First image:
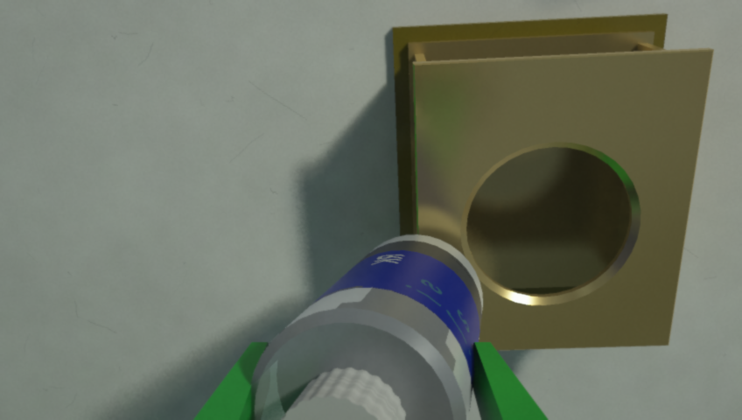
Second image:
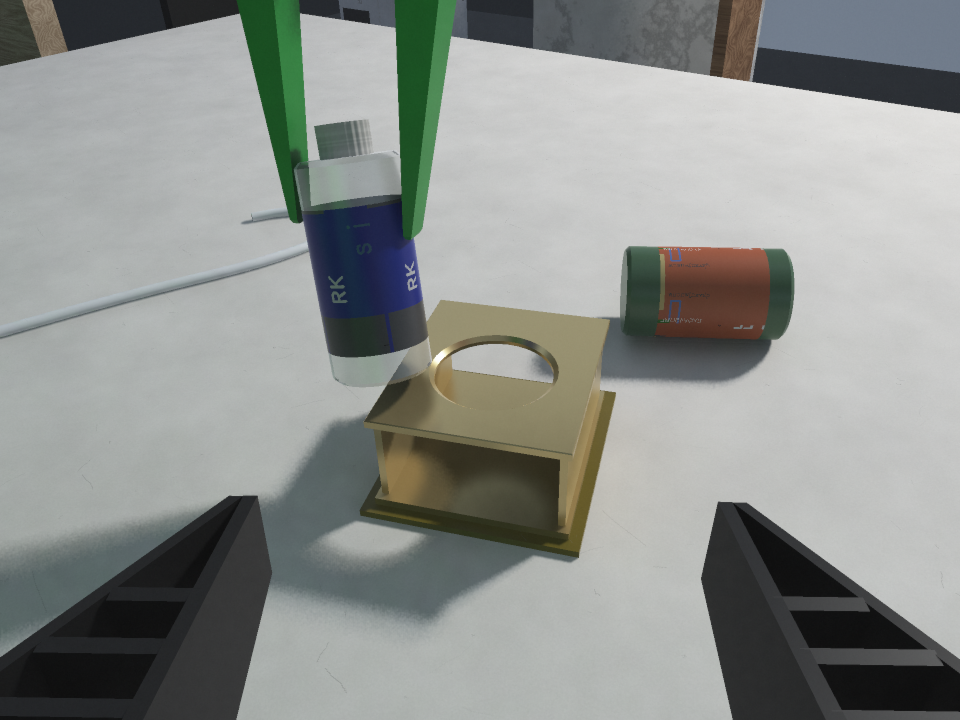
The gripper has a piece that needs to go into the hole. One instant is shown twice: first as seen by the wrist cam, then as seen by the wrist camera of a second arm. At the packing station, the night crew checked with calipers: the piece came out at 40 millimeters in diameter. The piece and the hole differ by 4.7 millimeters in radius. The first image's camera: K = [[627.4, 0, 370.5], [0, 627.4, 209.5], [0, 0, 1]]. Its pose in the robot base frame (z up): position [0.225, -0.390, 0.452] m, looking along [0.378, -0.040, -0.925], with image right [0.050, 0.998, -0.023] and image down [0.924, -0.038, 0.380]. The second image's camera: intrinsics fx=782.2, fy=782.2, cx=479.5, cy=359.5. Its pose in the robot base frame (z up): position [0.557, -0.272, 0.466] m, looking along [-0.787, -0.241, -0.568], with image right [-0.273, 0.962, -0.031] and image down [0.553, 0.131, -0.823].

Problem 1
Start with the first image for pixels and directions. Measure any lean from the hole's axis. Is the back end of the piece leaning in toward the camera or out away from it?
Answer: toward
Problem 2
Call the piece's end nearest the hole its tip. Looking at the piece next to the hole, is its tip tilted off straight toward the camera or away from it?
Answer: Its tip is tilted off away from the camera.
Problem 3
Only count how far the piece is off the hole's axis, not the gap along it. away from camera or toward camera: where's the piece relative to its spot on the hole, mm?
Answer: away from camera, 7.2 mm
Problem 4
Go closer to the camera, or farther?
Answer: Closer.
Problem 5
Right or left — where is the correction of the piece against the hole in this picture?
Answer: Right
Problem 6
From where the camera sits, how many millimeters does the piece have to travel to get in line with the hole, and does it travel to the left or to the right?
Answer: 44.3 mm, to the right
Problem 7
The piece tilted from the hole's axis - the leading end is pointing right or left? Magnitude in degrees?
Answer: right, 5.3 deg
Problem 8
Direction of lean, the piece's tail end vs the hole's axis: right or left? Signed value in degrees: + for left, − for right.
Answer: 5.3
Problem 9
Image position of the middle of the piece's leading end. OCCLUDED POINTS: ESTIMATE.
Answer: [416, 298]
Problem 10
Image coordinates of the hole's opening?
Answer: [549, 228]
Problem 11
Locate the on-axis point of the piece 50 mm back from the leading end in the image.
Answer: [386, 354]
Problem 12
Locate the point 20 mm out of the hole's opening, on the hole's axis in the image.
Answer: [567, 258]
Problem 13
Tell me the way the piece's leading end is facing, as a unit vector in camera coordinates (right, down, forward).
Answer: [0.21, -0.12, 0.97]
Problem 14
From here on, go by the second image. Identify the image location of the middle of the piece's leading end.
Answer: [383, 371]
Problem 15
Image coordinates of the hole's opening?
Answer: [493, 370]
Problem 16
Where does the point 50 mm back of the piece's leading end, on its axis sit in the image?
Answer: [362, 248]
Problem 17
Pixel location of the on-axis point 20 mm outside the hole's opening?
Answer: [492, 329]
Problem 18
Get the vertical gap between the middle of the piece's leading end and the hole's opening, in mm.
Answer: 5.8 mm
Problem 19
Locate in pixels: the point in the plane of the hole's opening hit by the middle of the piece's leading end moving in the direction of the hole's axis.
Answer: [384, 383]
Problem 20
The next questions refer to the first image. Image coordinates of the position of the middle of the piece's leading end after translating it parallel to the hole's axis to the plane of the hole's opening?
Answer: [416, 288]
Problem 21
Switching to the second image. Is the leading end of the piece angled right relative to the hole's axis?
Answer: yes
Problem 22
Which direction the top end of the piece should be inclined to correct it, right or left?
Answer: It should be inclined to the right.
